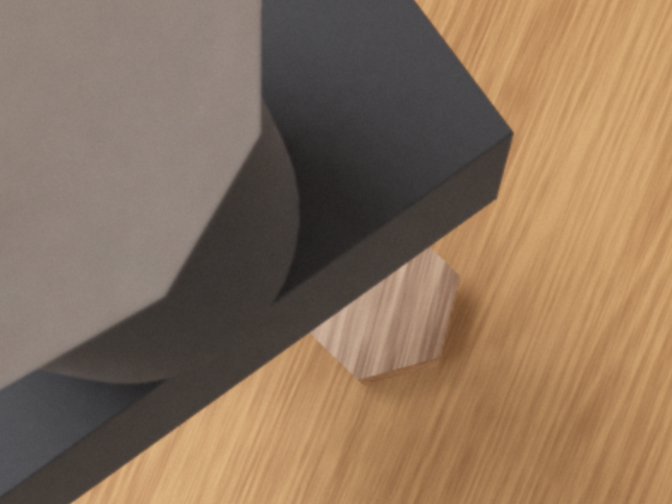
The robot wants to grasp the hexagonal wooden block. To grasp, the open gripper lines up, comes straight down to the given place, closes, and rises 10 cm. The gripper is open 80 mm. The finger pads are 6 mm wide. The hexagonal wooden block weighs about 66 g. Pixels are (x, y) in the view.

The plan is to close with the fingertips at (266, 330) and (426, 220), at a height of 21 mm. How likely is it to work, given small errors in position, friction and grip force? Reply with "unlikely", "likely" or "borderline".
borderline
